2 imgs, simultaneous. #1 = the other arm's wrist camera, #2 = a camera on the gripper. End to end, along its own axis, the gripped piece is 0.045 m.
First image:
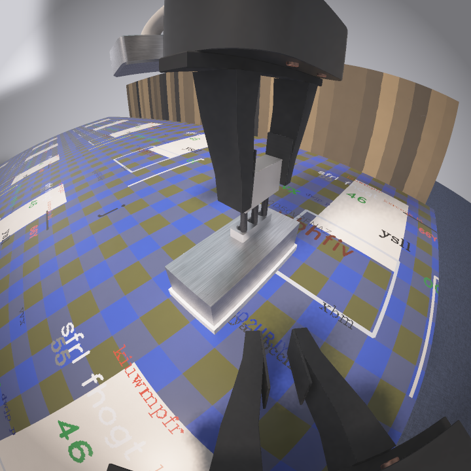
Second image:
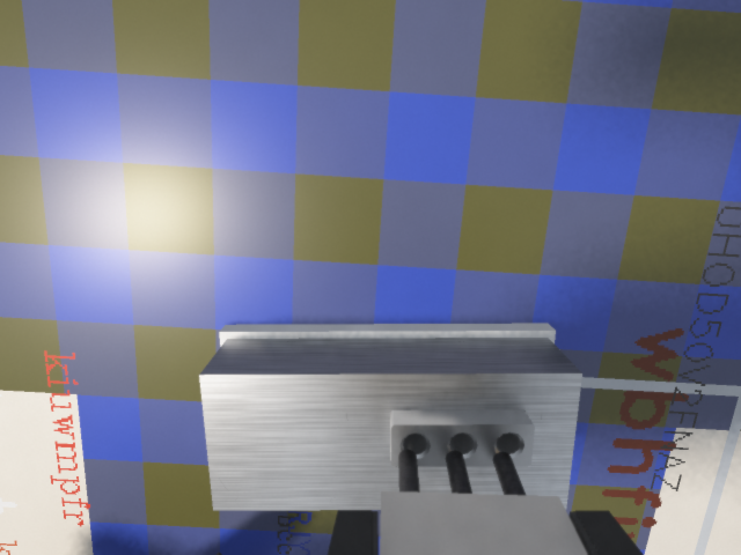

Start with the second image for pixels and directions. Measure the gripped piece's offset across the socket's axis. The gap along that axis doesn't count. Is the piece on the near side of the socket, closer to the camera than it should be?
No
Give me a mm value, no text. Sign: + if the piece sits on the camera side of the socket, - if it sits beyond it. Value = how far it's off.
-3
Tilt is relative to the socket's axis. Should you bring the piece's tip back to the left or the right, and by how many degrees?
The left, 2°
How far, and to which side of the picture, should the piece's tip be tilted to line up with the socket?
2° to the left
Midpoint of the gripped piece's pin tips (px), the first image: [254, 222]
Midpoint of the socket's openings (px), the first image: [252, 219]
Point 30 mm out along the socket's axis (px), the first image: [255, 183]
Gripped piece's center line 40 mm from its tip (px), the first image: [257, 171]
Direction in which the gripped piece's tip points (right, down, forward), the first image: [0.01, 0.74, 0.67]
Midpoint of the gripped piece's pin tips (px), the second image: [454, 458]
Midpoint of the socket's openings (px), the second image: [462, 445]
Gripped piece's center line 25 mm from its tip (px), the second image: [470, 534]
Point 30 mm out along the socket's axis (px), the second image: [491, 537]
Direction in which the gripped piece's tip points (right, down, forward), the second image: [0.04, -0.25, 0.97]
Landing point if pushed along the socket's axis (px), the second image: [454, 456]
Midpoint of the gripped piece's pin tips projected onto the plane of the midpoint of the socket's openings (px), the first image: [254, 222]
